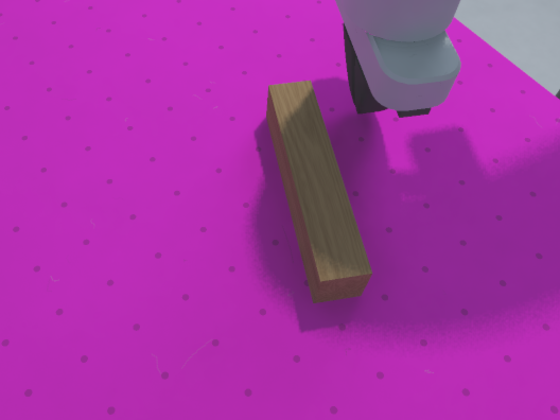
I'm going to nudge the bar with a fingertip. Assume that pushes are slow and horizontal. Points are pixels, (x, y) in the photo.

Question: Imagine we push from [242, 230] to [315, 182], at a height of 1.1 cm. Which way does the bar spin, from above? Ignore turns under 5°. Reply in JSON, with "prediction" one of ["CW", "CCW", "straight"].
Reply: {"prediction": "straight"}
